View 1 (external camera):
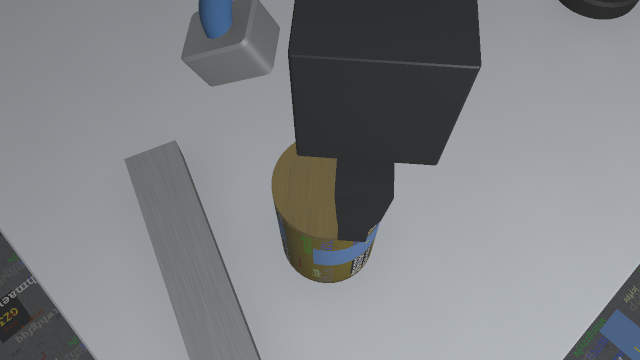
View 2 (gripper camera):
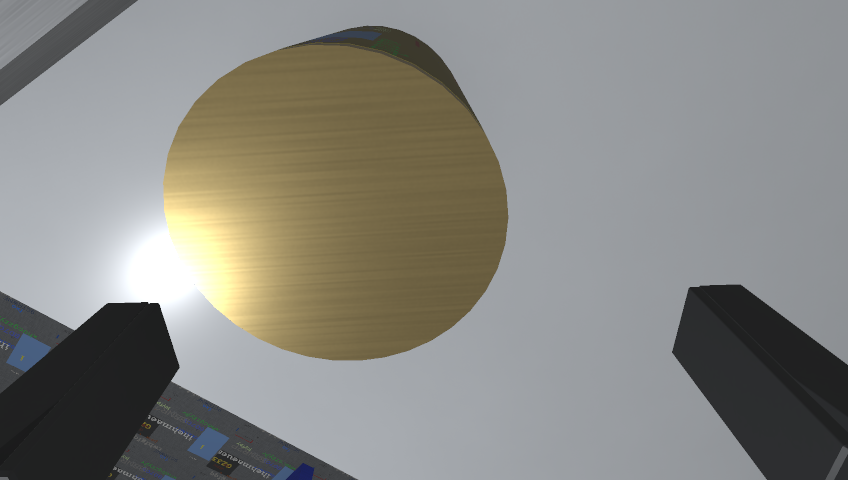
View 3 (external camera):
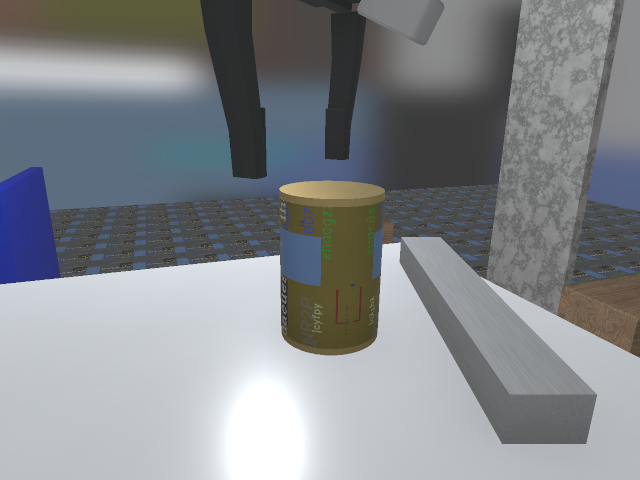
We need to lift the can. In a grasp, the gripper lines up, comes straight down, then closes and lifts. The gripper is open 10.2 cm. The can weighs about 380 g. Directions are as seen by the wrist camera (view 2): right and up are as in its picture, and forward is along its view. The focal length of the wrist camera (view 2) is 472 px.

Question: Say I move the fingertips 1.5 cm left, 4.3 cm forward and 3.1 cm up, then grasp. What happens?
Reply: It's held firmly, and lifts cleanly.

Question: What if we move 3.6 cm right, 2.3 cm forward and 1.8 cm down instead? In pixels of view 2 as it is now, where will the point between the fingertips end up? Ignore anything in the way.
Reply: (571, 383)
